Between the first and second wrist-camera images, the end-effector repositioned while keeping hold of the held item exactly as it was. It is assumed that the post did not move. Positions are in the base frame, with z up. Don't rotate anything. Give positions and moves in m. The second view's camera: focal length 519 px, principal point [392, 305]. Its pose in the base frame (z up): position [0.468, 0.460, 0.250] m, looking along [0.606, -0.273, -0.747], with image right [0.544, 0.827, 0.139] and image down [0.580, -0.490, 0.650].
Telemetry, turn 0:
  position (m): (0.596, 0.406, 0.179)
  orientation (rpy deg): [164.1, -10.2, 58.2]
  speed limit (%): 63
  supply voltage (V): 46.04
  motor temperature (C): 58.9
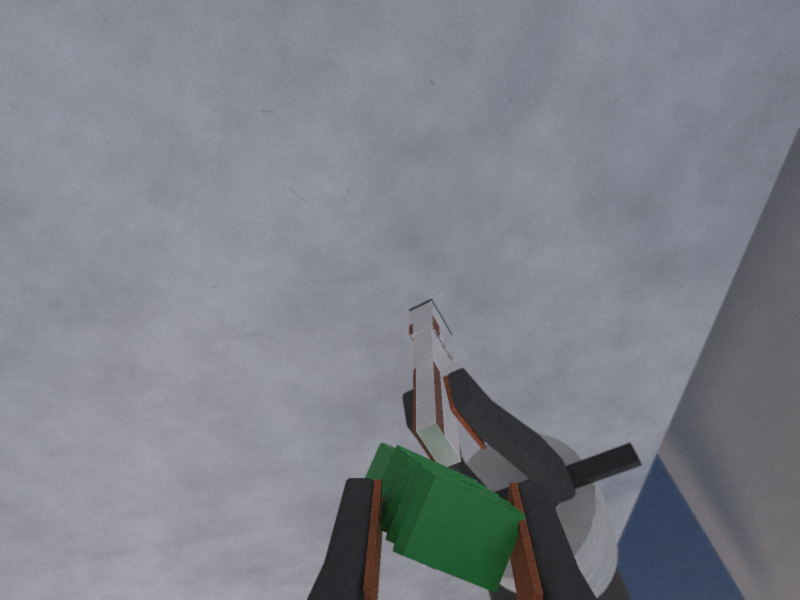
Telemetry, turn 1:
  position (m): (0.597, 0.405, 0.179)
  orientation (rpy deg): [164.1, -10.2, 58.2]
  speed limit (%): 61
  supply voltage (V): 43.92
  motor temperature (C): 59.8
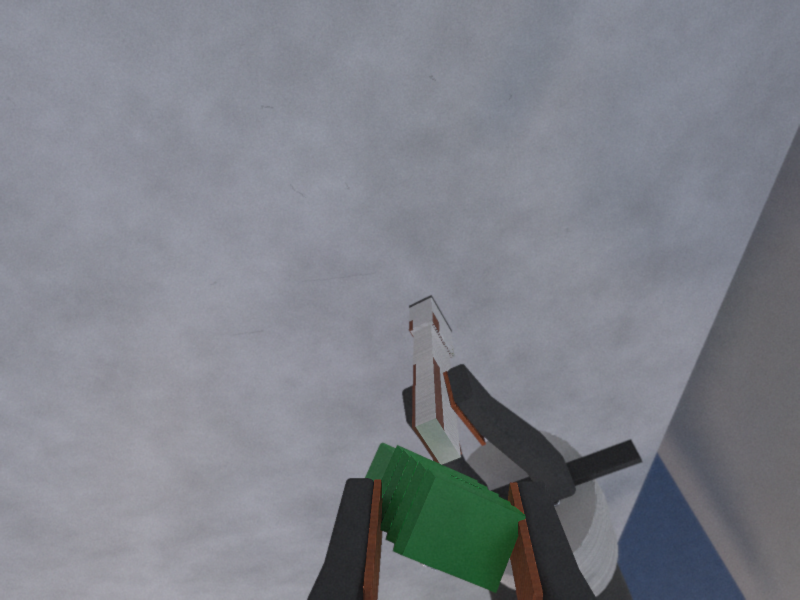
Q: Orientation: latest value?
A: [164.1, -10.2, 58.2]
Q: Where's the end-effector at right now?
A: (0.597, 0.405, 0.179)
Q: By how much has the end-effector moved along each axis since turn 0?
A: (0.001, -0.001, 0.000)
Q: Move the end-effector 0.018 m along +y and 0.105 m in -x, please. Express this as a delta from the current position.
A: (-0.105, 0.018, 0.000)
